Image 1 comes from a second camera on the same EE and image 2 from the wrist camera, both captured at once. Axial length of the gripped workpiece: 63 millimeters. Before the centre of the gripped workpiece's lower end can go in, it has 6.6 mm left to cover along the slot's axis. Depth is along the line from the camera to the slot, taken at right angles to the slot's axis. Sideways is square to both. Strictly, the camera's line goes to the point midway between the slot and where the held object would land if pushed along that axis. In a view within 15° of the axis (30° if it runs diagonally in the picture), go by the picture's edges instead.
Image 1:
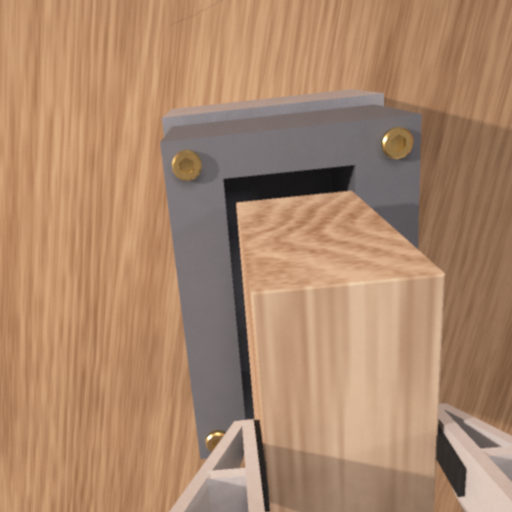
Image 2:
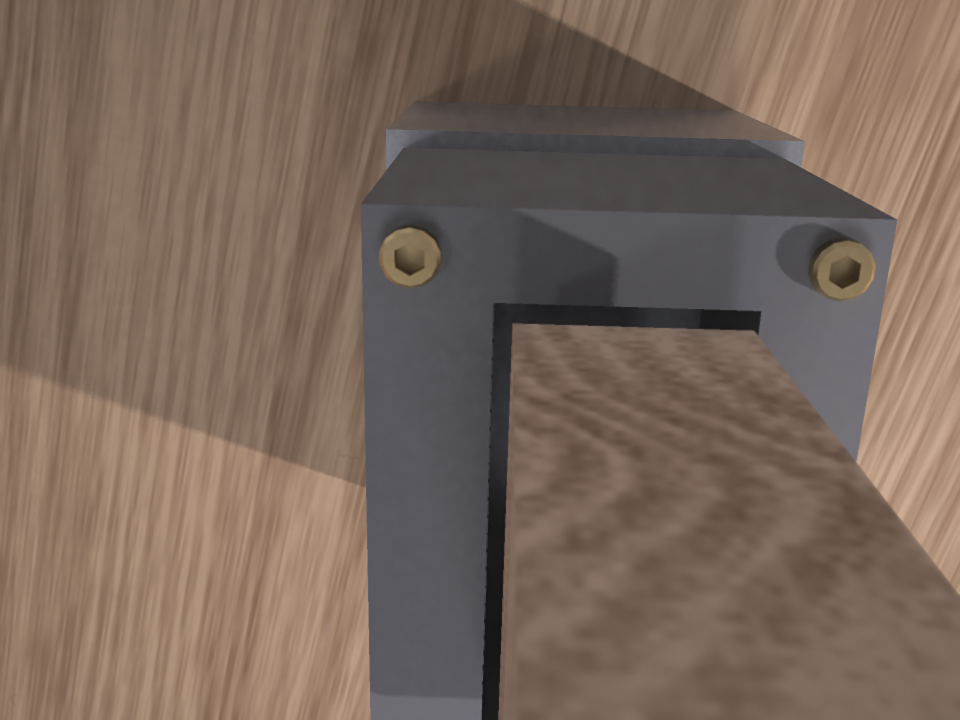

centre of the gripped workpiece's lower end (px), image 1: [299, 321]
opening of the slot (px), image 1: [295, 303]
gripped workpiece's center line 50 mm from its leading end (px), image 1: [335, 428]
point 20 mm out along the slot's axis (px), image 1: [306, 334]
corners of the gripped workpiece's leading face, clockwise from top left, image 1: [236, 202], [351, 190], [354, 424], [255, 432]
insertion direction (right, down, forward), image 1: [0.01, -0.40, 0.92]
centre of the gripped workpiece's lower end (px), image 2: [613, 570]
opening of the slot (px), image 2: [607, 555]
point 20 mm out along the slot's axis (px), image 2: [626, 658]
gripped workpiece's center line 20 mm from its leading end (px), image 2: [634, 682]
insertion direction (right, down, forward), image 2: [0.02, -0.34, 0.94]
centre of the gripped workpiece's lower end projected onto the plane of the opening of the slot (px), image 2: [608, 540]
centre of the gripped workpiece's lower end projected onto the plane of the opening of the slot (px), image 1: [296, 311]

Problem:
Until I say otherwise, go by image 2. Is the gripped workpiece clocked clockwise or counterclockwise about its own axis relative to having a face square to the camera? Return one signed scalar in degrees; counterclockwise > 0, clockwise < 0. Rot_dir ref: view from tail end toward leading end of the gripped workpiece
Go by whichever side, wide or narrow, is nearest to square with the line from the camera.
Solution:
-13

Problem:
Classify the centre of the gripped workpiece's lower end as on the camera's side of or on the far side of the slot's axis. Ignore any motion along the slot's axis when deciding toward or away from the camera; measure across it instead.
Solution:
camera's side

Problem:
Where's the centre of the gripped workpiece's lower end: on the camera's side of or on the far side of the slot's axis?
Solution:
camera's side

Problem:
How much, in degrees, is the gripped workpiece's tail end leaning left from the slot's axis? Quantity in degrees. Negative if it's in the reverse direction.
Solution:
0

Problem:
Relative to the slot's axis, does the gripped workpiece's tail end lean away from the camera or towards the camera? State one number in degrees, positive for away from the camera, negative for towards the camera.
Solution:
0

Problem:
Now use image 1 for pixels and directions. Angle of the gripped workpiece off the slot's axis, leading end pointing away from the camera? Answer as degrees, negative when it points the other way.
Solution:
0
